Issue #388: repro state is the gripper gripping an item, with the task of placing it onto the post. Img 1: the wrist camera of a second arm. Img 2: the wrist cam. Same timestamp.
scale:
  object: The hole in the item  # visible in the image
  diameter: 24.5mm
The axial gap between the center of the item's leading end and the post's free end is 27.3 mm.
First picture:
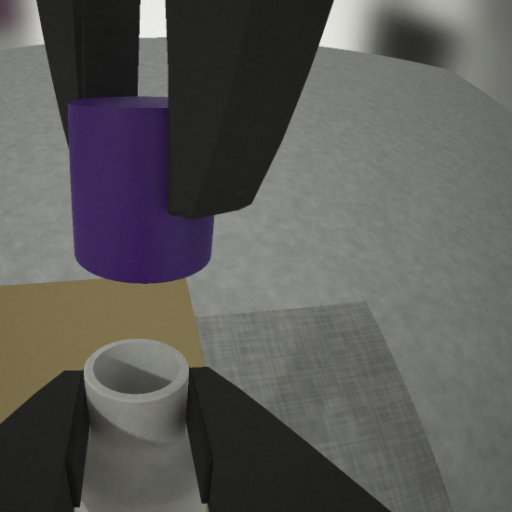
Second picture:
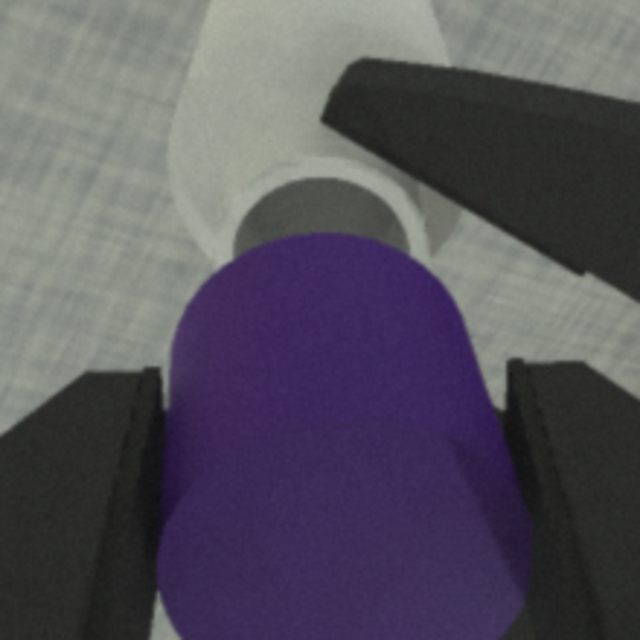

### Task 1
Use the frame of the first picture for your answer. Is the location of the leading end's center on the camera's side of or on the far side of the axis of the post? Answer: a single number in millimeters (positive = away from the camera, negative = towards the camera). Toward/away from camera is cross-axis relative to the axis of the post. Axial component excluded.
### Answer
+1.3
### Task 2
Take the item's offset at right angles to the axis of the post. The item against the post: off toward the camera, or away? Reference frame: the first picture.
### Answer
away
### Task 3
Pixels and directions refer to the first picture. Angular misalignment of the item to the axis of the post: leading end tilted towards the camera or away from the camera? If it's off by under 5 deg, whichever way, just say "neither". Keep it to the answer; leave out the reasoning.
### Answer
neither
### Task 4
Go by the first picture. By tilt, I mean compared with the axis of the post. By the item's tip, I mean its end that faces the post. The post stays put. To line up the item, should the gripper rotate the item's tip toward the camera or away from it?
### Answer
Rotate the tip 3° toward the camera.
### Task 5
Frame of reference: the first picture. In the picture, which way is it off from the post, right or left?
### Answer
right
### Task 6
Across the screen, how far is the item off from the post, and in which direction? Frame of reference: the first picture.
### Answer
1.9 mm to the right
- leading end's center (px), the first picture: (142, 251)
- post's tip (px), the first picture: (136, 366)
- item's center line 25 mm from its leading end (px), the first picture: (144, 125)
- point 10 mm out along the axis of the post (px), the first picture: (135, 329)
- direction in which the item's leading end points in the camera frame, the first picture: [-0.02, 0.89, 0.46]
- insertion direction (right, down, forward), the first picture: [0.01, 0.92, 0.40]
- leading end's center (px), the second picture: (320, 366)
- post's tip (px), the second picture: (321, 259)
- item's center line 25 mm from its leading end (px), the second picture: (343, 536)
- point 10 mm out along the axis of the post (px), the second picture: (321, 301)
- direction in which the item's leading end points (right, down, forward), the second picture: [-0.10, -0.30, 0.95]
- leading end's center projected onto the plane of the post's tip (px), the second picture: (320, 240)
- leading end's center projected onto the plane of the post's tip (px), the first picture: (144, 362)
